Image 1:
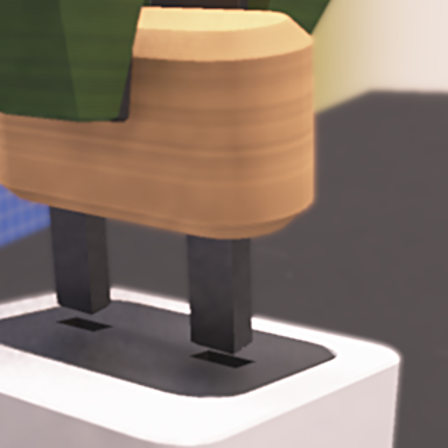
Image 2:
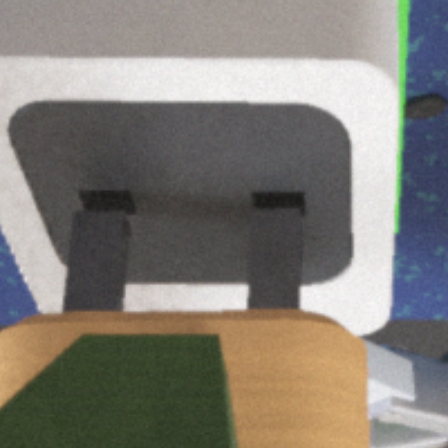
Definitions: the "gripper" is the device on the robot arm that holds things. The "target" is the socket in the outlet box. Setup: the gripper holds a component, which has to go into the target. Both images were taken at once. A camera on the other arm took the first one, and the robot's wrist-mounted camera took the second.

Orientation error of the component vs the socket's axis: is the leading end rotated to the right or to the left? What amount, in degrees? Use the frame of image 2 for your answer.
5° left

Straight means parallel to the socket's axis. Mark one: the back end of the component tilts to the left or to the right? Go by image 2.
right
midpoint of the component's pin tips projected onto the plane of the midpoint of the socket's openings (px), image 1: [148, 340]
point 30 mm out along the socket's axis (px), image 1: [161, 107]
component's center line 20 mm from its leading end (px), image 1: [140, 176]
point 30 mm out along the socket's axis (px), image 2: [161, 401]
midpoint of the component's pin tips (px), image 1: [149, 324]
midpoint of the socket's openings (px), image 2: [193, 203]
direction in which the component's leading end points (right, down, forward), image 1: [0.08, 0.95, 0.31]
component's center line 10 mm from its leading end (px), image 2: [185, 285]

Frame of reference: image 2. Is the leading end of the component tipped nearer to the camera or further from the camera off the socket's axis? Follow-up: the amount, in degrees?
11° nearer

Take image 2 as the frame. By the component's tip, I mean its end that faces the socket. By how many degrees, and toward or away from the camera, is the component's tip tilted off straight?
11 degrees, toward the camera.
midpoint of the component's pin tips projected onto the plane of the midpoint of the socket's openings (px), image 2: [191, 203]
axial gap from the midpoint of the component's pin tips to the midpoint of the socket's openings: 2 mm

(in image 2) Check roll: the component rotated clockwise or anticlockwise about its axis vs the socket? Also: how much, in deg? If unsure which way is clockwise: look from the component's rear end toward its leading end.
0°
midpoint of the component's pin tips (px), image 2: [189, 215]
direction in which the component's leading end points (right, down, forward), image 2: [-0.02, -0.92, 0.39]
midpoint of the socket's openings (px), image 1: [149, 340]
